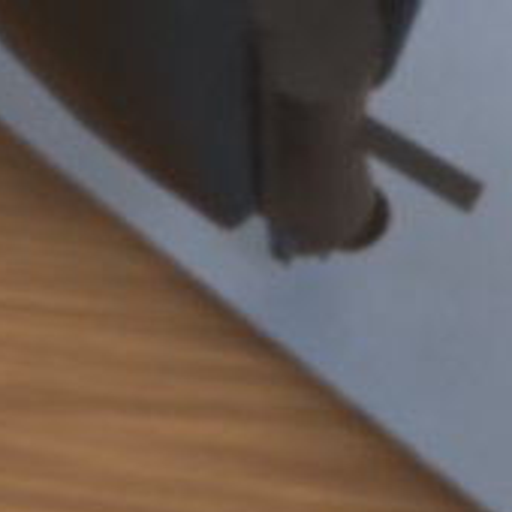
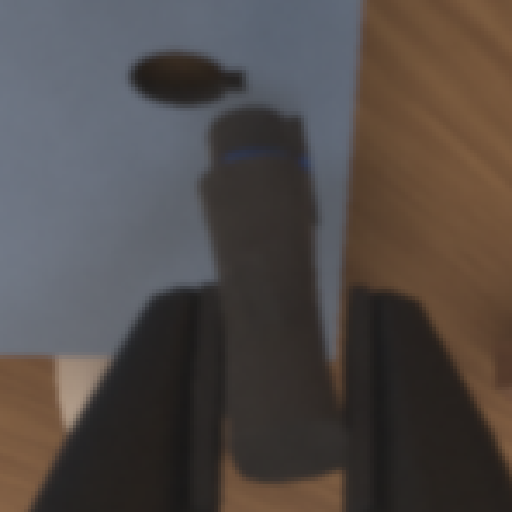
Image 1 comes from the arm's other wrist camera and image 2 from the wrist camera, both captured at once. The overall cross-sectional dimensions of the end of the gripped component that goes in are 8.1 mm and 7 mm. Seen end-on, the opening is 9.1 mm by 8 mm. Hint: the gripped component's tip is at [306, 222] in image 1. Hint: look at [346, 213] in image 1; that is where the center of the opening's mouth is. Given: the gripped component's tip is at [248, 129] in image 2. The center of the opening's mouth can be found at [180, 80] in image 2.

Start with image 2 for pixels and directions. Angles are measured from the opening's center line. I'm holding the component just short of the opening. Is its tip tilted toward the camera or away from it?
Away from the camera.
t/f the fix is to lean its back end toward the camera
false
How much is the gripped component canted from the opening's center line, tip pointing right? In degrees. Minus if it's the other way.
-8
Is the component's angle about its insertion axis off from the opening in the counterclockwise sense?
Yes.
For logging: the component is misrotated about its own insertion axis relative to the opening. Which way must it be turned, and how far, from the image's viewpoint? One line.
clockwise 8 degrees
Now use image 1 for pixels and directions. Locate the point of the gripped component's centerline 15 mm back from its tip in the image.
[300, 131]
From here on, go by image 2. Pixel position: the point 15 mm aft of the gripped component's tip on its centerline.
[270, 292]
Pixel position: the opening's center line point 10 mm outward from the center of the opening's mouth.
[174, 187]
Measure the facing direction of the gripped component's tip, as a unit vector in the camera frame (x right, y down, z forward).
[-0.12, -0.89, 0.45]
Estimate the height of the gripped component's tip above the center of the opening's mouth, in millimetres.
4.4
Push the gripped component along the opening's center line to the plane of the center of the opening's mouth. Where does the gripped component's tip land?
[249, 83]
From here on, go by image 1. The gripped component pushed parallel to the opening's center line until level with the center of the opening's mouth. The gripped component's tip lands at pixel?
[305, 251]
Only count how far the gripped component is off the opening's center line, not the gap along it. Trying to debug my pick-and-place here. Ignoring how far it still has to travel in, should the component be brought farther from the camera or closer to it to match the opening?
Farther
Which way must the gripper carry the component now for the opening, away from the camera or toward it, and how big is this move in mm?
Away from the camera, 4.4 mm.
